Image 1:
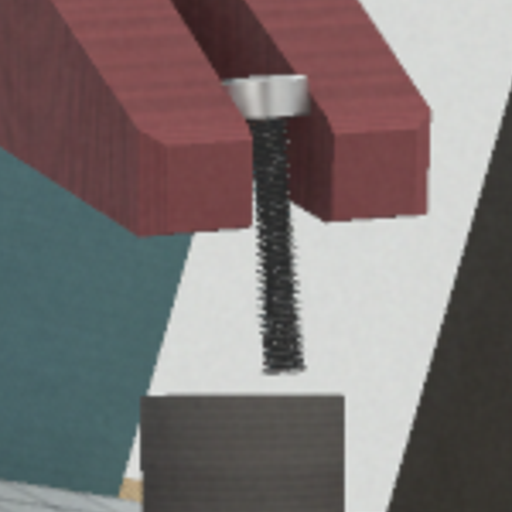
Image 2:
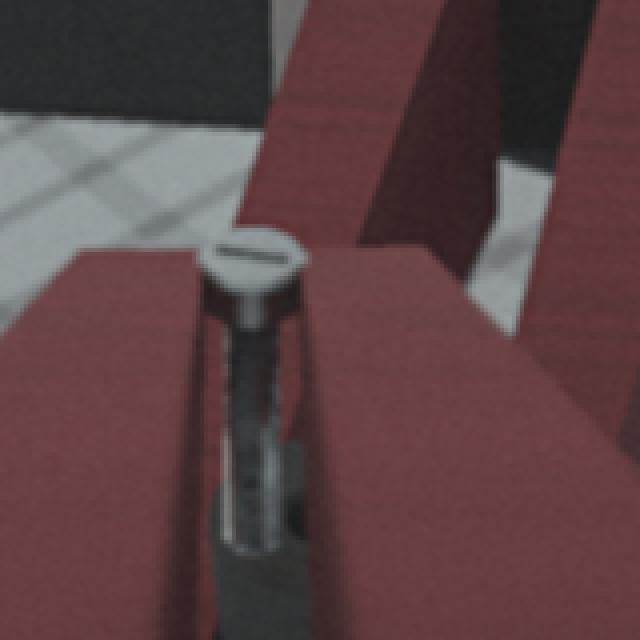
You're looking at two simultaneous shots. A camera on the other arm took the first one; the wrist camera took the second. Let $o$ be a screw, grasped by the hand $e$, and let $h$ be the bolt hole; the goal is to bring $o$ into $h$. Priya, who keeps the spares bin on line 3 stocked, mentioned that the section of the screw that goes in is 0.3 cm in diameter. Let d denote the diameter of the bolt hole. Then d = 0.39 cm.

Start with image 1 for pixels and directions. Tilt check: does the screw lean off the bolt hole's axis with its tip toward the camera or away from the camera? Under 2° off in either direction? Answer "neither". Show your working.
If it were straight, the screw would be seen about 90° from end-on
It's seen about 85° from end-on
Its back end leans 90 - 85 = 5° toward the camera, so its tip points away from the camera
Answer: away

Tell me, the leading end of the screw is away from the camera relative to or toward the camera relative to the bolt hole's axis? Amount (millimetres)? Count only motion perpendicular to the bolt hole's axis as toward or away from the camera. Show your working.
Image 1: tip at [284, 372], bolt hole at [241, 394]
Image 2: tip at [253, 539], bolt hole at [318, 513]
Let g be the gap along the axis, d the offset away from image 1's camera, and s the offset to the right in image 1
s ≈ 2.7 mm
In image 1 it looks 1.4 mm out along the axis: 1.0 g + 0.01 d = 1.4
In image 2 it looks -1.0 mm out along the axis: 0.73 g - 0.65 d + 0.19 s = -1.0
Solving: g = 1.4 mm, d = 3.9 mm
Answer: away, 3.9 mm

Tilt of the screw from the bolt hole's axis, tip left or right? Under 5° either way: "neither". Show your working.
Tip at [284, 372]
10 mm back along its center line: [273, 214]
If it were straight, that would be at [282, 214]
The difference has a component of 9.5 px left
At about 15.87 px/mm, that's 9.5 / 15.87 = 0.6 mm
Its back end leans asin(0.6 / 10) = 3° that way, so its tip points right
Answer: neither
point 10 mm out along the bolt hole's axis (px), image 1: [240, 232]
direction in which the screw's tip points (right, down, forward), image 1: [0.07, 1.00, 0.06]
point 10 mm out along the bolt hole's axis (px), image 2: [305, 374]
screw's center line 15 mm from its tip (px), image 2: [252, 311]
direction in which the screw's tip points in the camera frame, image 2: [0.01, 0.89, 0.45]
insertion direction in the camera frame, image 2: [0.09, 0.86, 0.51]
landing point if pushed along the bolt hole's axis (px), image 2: [255, 557]
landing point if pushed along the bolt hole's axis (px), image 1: [284, 393]

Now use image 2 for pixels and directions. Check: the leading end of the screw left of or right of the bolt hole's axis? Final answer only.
left

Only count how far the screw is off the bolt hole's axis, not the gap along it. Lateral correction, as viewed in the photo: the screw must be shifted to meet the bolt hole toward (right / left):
Right
